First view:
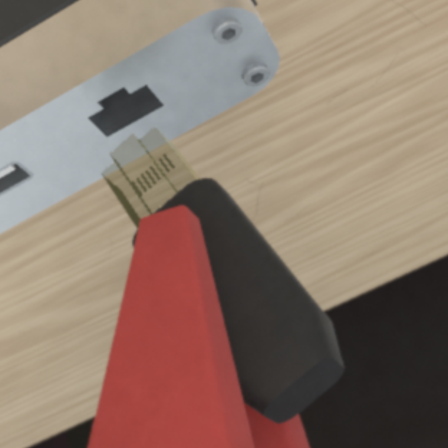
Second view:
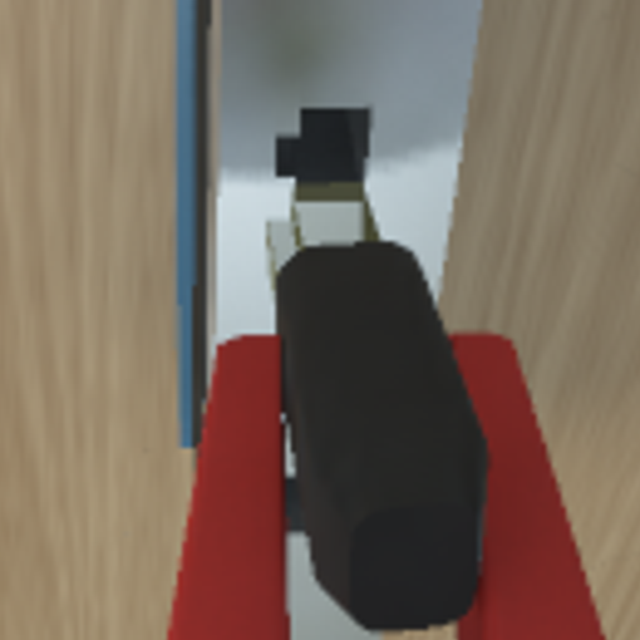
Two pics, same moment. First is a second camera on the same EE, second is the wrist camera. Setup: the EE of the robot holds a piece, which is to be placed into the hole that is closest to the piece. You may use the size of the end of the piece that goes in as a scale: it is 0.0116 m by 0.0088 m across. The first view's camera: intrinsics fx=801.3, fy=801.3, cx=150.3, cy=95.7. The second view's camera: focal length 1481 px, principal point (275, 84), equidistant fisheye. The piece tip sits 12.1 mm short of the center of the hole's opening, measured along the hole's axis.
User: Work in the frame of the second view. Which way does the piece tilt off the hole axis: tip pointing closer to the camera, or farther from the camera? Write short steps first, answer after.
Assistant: If it were straight, the piece would be seen about 43° from end-on
It's seen about 29° from end-on
Its tail end leans 43 - 29 = 14° closer to the camera, so its tip points farther from the camera
=> Farther
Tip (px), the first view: (137, 157)
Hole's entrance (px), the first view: (126, 111)
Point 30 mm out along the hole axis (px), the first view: (171, 253)
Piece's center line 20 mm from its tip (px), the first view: (197, 242)
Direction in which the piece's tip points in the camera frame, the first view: [-0.46, -0.57, 0.69]
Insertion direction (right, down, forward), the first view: [-0.25, -0.70, 0.67]
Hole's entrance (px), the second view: (333, 155)
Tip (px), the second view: (325, 238)
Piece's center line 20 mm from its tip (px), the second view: (356, 354)
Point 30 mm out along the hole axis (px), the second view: (371, 380)
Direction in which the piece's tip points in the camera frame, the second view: [-0.10, -0.38, 0.92]
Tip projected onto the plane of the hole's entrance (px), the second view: (313, 156)
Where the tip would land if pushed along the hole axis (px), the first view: (120, 105)
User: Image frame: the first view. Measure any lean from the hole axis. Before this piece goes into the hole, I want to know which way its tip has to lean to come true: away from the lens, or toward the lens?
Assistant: Toward the lens
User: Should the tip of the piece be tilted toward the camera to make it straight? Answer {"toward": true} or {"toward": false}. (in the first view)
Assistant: {"toward": true}
